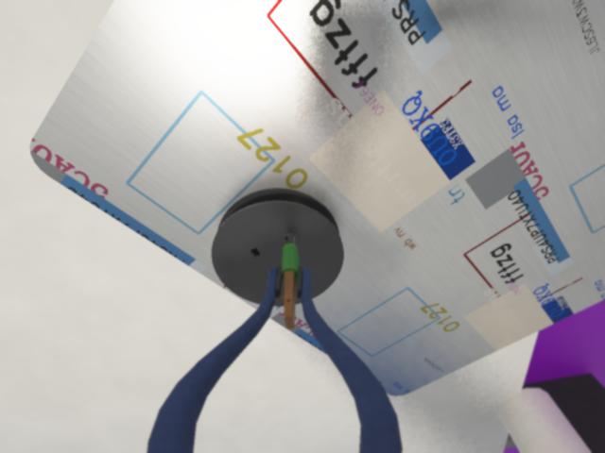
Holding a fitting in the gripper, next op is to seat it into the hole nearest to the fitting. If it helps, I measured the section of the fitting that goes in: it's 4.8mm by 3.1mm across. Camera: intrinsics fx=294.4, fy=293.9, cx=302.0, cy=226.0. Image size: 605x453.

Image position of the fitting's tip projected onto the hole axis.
x=289, y=242

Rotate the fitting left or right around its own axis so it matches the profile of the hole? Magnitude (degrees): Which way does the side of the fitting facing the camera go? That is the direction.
Hard to tell from this view: somewhere between 24° left and 9° right. I'd look again from closer, or from another side.

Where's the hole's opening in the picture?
x=289, y=240

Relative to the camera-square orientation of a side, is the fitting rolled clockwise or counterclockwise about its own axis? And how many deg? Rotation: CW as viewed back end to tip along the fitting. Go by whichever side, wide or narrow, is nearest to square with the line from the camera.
Hard to tell from this view: probably between 17° clockwise and 16° counterclockwise. A closer look or another angle would help.

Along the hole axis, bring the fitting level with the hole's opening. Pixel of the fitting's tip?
x=291, y=234

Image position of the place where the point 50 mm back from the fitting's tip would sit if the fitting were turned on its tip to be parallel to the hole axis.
x=293, y=307

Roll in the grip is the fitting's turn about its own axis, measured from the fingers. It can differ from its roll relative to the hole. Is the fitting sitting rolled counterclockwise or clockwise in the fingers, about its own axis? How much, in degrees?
Can't tell exactly from this view: probably between 7° clockwise and 26° counterclockwise. A closer look or another angle would help.

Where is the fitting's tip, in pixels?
x=291, y=236

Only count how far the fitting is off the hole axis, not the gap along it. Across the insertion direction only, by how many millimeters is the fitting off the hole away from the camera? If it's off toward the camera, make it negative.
-4.0 mm

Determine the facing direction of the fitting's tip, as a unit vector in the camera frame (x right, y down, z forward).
[-0.02, -0.54, 0.84]
